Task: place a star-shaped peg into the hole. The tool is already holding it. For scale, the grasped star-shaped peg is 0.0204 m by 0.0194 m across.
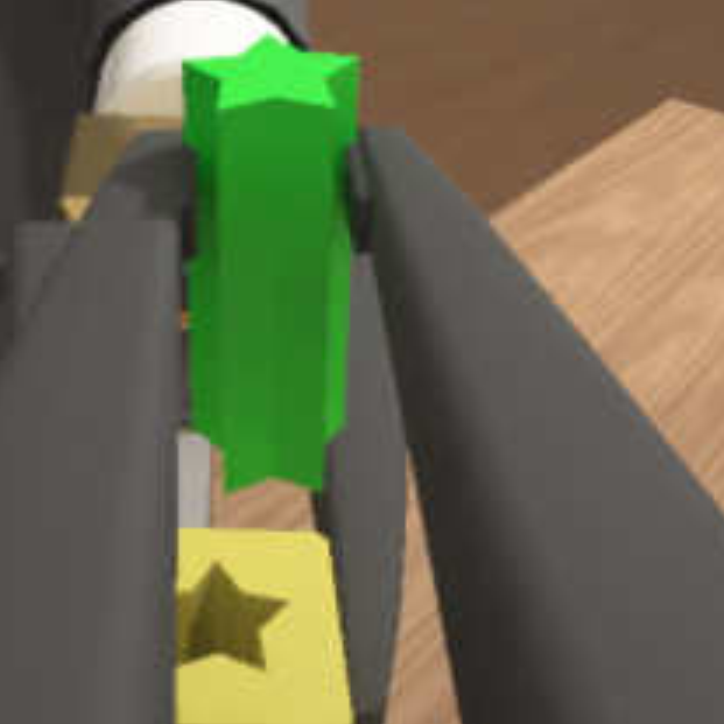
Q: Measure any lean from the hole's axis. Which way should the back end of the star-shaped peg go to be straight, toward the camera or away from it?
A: Away from the camera, by 5°.

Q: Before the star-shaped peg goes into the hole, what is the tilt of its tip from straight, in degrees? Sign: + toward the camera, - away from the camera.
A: -5°

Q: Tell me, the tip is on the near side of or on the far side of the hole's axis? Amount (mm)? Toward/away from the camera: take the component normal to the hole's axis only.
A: 2 mm to the far side

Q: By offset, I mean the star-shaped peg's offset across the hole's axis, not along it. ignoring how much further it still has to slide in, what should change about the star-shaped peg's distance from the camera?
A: make it closer

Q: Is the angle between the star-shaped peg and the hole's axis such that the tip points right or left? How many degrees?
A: 4° right

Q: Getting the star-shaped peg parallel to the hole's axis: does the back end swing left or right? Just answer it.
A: Right
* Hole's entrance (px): (217, 618)
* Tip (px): (269, 444)
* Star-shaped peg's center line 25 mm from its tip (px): (270, 292)
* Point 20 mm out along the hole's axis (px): (226, 505)
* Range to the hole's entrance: 19.0 cm
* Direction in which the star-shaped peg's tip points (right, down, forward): [0.01, 0.89, 0.45]
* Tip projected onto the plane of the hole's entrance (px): (254, 612)
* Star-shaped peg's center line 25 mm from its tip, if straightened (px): (284, 282)
